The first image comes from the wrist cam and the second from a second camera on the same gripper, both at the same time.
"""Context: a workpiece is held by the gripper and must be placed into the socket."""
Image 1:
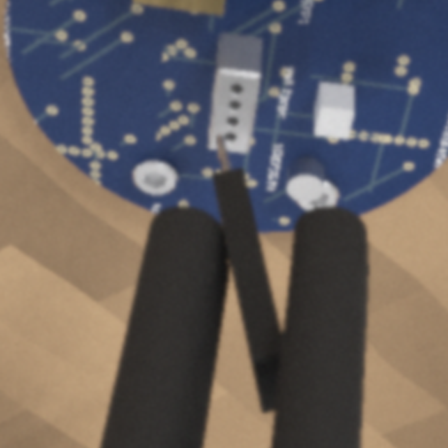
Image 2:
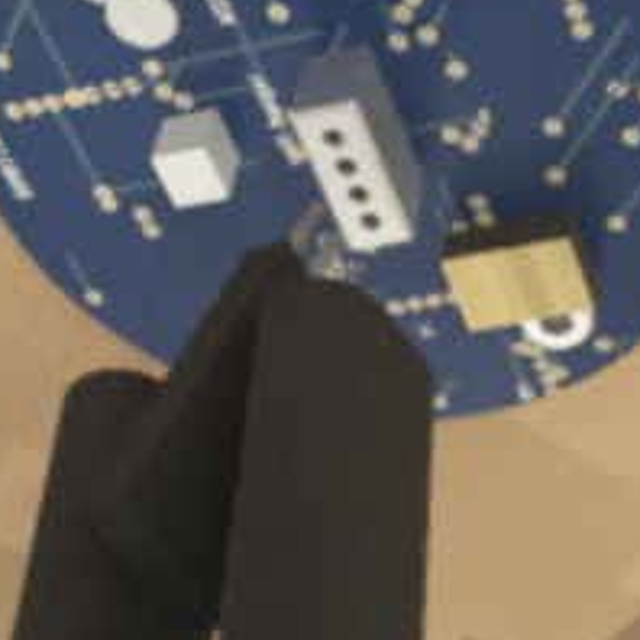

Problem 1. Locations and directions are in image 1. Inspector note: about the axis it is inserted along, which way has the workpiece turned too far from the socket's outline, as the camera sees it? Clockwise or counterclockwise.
counterclockwise

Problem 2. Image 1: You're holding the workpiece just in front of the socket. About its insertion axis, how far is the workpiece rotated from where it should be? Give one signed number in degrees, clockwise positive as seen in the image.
-13°

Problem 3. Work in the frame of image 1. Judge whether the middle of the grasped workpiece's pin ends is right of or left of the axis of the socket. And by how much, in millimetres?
0.9 mm left

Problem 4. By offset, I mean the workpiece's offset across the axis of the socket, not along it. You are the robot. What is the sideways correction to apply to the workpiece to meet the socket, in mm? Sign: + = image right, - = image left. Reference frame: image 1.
+0.9 mm

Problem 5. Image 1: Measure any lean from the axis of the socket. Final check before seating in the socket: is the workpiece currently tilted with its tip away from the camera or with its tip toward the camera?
It is tilted with its tip 5° toward the camera.

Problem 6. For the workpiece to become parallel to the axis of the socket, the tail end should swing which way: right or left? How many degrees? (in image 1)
12 deg left

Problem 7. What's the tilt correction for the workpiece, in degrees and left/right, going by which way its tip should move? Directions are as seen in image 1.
12° right
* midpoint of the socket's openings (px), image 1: (233, 114)
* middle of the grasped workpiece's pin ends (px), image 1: (223, 159)
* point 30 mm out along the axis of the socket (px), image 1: (223, 302)
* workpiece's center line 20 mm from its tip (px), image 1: (254, 298)
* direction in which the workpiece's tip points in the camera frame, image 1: [-0.25, -0.81, 0.52]
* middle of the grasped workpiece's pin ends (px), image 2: (346, 251)
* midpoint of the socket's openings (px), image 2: (351, 181)
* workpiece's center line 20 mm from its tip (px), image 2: (230, 445)
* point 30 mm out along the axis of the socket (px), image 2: (284, 485)
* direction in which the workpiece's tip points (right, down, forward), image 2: [0.30, -0.69, 0.66]
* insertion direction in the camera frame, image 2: [0.08, -0.73, 0.68]
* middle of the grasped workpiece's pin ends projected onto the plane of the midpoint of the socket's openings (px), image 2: (362, 178)
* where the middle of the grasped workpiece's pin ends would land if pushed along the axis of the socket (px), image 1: (226, 114)

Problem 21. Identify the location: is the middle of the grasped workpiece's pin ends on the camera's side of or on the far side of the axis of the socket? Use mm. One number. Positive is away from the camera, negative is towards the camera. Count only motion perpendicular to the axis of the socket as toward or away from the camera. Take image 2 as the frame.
-0.5
